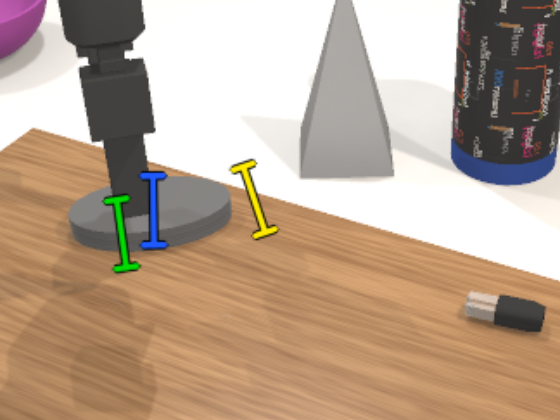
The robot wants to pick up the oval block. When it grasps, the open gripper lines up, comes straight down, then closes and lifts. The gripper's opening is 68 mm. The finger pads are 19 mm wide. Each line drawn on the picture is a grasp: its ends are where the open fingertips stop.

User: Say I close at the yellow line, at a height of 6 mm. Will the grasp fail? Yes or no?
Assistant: Yes
